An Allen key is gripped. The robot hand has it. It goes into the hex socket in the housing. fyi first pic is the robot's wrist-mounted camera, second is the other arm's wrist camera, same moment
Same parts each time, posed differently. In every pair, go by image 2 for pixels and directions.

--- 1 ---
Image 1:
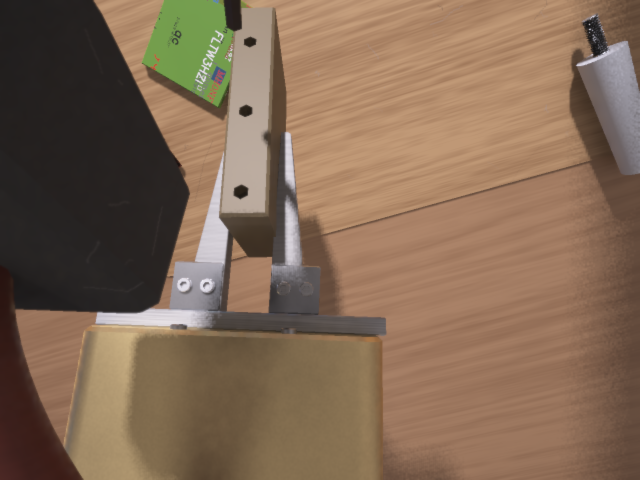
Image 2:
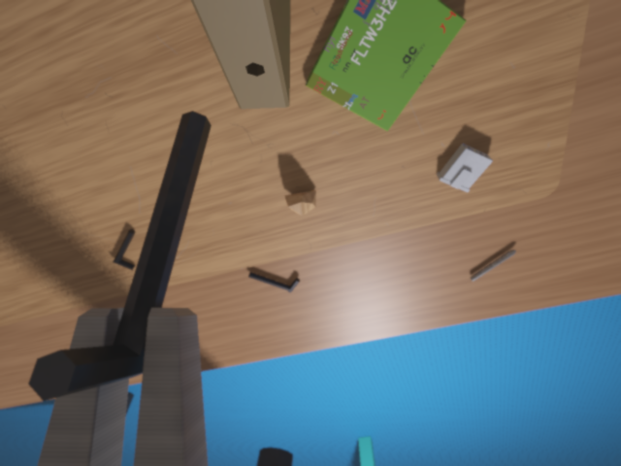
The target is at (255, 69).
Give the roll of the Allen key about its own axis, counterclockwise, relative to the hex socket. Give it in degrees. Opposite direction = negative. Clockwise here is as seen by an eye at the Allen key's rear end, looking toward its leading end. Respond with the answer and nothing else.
0
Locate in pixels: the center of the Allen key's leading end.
(197, 118)

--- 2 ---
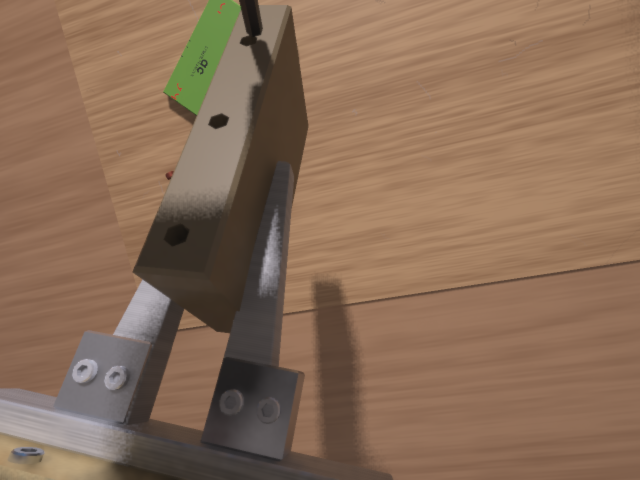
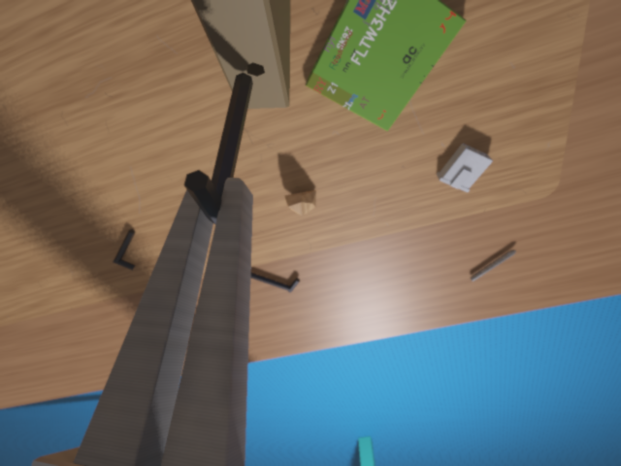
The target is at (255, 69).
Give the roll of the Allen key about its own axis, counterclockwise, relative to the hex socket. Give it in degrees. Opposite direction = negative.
-2
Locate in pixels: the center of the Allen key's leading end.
(244, 78)
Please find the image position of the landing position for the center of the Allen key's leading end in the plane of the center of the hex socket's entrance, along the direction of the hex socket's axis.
(245, 69)

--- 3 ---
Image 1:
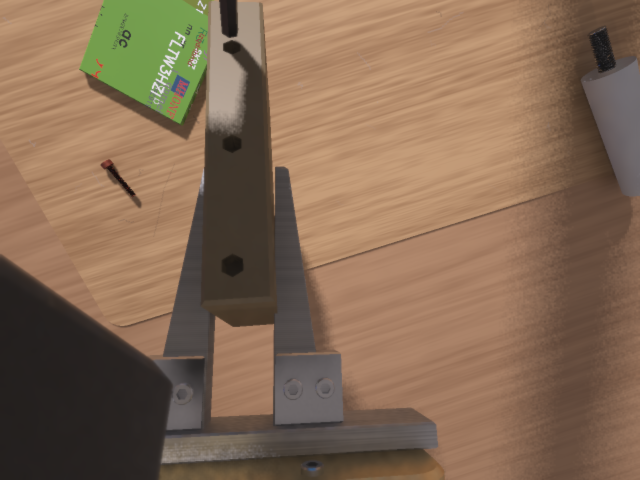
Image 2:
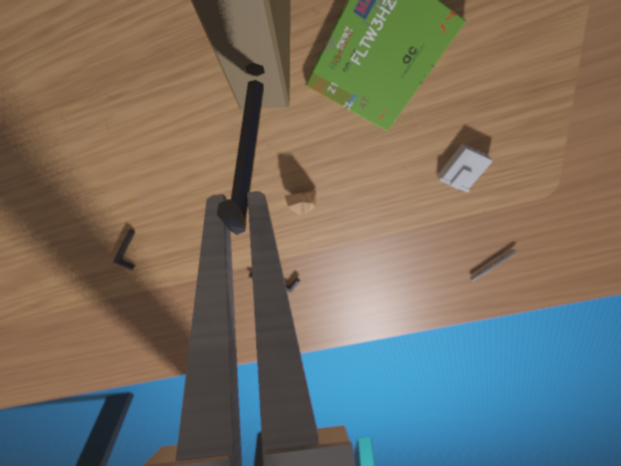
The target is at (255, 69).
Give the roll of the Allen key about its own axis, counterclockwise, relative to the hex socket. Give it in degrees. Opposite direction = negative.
-8
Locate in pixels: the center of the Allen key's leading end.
(256, 84)
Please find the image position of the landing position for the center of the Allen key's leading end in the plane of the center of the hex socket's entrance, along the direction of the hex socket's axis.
(256, 74)

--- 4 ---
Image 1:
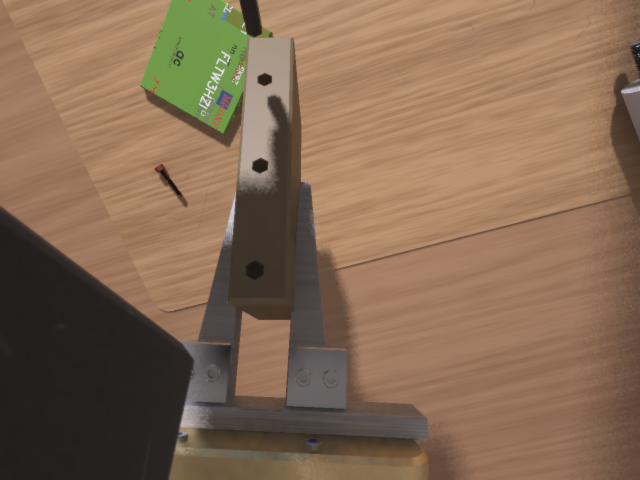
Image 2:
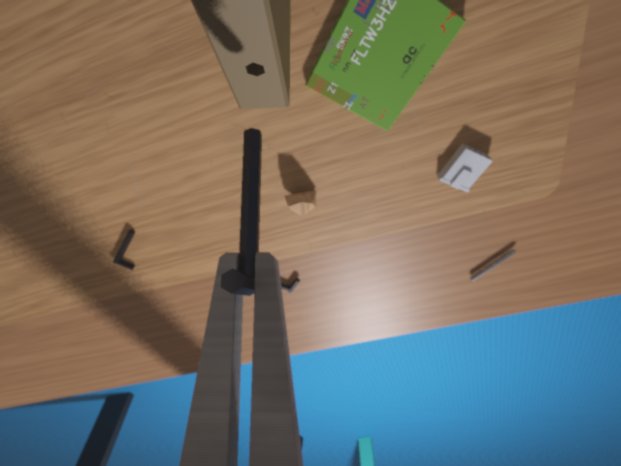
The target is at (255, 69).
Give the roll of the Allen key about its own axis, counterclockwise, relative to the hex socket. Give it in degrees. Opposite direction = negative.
0
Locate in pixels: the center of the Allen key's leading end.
(253, 131)
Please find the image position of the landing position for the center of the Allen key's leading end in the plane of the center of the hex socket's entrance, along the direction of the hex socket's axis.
(255, 69)

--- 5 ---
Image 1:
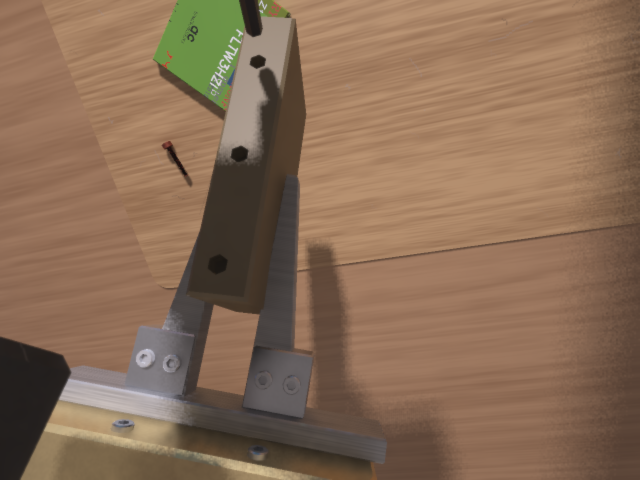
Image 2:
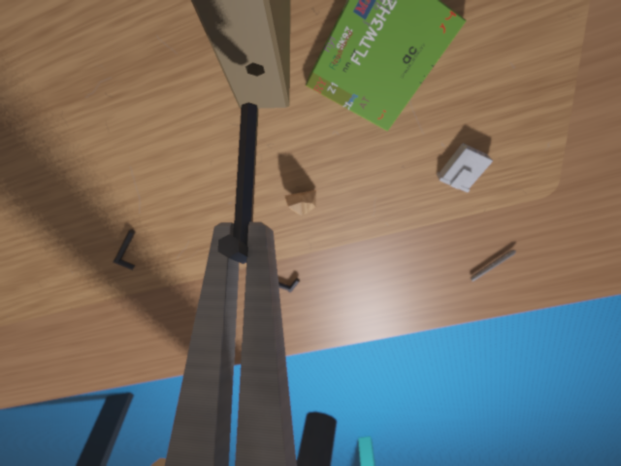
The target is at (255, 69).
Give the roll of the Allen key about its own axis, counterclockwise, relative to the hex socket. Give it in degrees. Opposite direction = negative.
-3
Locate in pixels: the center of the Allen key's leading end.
(250, 106)
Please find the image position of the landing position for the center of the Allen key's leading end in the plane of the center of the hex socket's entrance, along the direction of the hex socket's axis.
(251, 71)

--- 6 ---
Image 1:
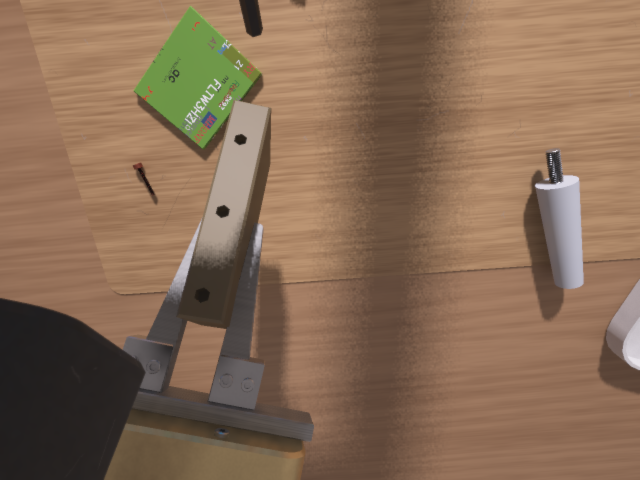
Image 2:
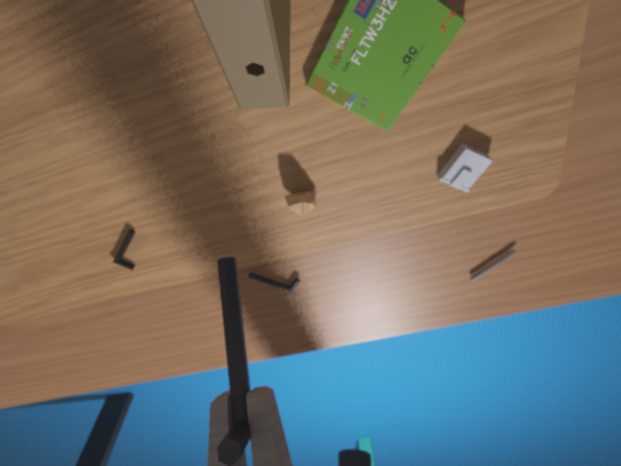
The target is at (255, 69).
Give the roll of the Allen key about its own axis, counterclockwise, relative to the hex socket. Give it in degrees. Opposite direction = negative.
-2
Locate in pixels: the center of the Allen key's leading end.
(226, 258)
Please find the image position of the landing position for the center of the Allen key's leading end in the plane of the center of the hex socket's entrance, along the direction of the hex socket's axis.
(235, 81)
